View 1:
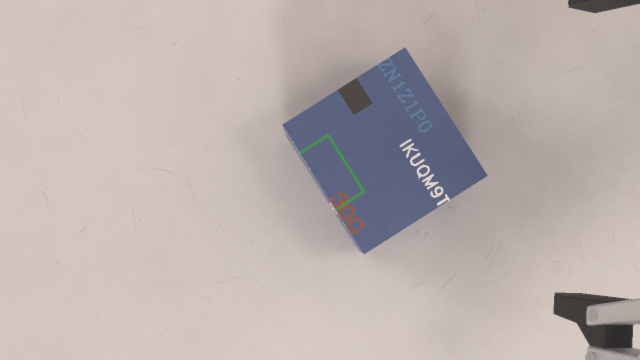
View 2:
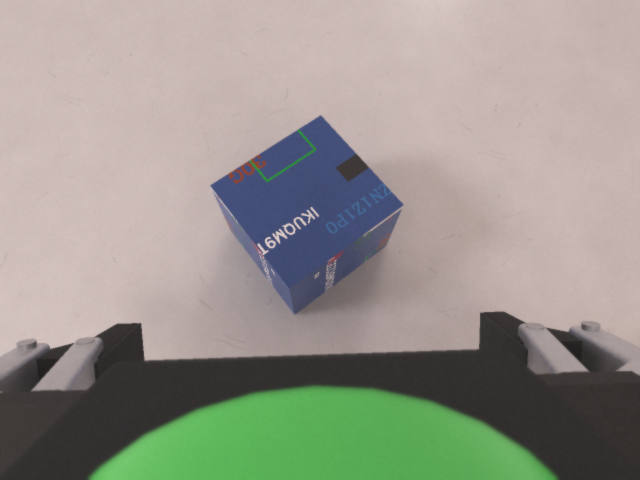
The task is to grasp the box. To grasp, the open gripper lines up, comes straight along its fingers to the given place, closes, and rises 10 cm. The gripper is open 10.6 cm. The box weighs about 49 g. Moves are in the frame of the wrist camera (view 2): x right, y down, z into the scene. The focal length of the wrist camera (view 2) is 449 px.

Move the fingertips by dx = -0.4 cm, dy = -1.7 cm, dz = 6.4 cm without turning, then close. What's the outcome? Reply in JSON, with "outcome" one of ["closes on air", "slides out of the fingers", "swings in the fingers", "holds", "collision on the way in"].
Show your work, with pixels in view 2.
Open fingertips: (190, 273) and (422, 266)
Their height above the table: 3.5 cm
Way in: clear.
The fingers overlap it by 2.1 cm from their tips.
They meet a corner or a slope.
That's too steep for friction to hold.
Answer: {"outcome": "slides out of the fingers"}

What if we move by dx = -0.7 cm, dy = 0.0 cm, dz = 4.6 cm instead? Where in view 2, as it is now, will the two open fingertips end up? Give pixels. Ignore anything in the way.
(169, 318) and (422, 310)

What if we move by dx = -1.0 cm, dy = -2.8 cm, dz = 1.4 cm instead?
(131, 253) and (437, 244)

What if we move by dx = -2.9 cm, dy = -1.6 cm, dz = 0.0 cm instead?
(49, 292) and (387, 282)

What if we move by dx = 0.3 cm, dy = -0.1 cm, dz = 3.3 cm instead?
(185, 321) and (458, 313)
